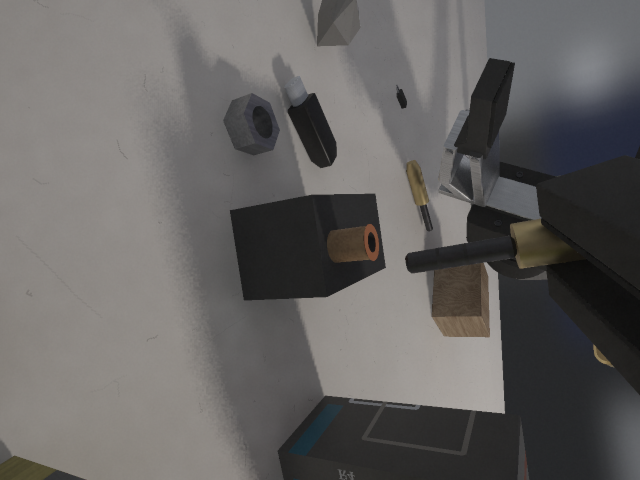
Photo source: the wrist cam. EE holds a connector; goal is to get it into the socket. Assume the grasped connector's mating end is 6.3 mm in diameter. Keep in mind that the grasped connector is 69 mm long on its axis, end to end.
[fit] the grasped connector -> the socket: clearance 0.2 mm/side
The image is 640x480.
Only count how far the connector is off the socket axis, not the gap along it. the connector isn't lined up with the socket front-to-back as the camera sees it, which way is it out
forward, toward the camera
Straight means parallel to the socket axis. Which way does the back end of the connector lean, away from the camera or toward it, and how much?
Away from the camera, 9.0 degrees.
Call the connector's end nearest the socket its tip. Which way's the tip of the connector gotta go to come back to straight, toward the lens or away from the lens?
Away
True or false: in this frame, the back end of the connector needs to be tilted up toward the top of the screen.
False
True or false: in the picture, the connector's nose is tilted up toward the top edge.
False
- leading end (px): (406, 263)
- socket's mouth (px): (371, 242)
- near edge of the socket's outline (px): (367, 242)
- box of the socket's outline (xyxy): [367, 232, 375, 252]
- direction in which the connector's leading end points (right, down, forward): [-0.92, 0.18, 0.34]
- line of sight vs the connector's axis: 81.4°
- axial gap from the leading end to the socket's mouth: 12.7 mm
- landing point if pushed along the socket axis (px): (367, 266)
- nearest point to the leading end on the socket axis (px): (409, 238)
